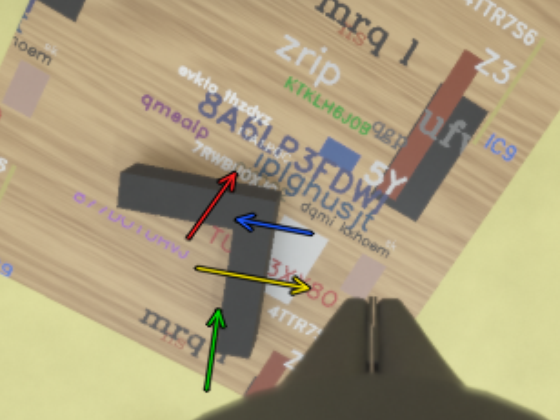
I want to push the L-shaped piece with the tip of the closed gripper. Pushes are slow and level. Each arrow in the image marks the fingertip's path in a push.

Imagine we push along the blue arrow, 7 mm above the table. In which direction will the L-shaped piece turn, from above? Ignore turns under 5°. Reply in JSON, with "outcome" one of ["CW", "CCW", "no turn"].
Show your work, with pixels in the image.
The push goes from (311, 233) to (237, 219).
In the image, it goes mostly left.
The center of mass is at (223, 242).
The push's line passes above the center of mass.
Pushing left, above the center of mass, turns it counterclockwise.
Answer: {"outcome": "CCW"}
